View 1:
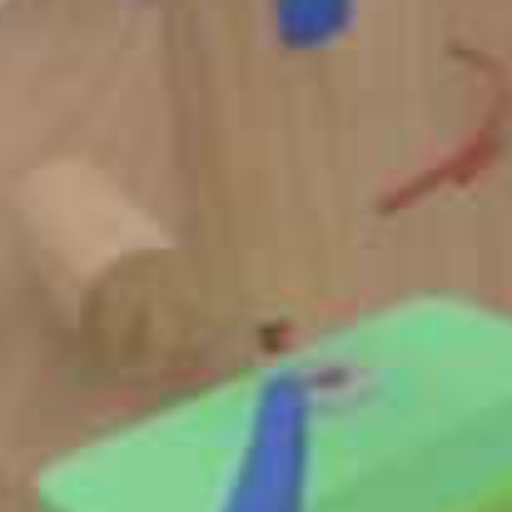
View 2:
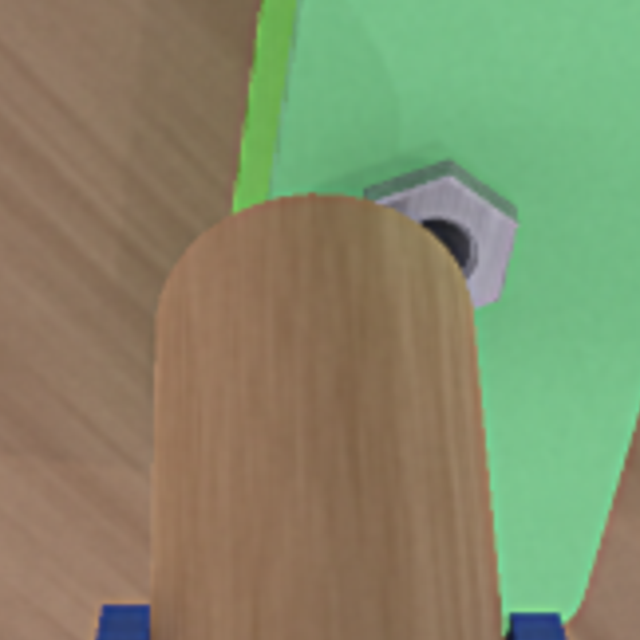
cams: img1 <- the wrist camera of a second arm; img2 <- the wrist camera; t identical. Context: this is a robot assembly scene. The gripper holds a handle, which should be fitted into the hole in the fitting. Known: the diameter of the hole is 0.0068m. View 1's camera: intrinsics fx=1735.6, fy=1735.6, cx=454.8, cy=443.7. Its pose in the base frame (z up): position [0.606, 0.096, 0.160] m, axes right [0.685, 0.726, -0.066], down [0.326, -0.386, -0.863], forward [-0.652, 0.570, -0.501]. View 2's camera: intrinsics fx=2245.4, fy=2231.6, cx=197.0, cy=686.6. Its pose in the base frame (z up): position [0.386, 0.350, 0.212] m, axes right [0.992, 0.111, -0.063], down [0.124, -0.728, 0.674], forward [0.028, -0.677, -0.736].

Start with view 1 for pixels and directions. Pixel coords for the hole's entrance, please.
(326, 375)
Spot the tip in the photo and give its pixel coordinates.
(276, 347)
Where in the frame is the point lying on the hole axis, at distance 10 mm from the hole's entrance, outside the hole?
(319, 319)
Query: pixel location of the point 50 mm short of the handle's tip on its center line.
(247, 49)
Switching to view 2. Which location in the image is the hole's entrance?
(433, 255)
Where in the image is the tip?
(311, 261)
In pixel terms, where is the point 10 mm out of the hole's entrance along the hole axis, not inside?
(435, 315)
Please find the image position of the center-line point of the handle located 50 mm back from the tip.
(325, 616)
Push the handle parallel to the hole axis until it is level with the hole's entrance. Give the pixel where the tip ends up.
(312, 250)
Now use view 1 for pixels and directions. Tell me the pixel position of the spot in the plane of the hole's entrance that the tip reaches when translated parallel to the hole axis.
(277, 357)
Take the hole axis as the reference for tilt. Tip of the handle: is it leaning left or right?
Left.
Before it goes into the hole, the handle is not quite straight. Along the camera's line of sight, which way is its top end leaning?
Toward the camera
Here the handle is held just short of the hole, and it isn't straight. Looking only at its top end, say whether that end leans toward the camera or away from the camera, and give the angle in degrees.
Toward the camera, 2°
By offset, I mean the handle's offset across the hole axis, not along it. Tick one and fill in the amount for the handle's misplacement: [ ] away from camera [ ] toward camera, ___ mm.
Away from camera, 8.3 mm
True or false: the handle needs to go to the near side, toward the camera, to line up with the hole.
True
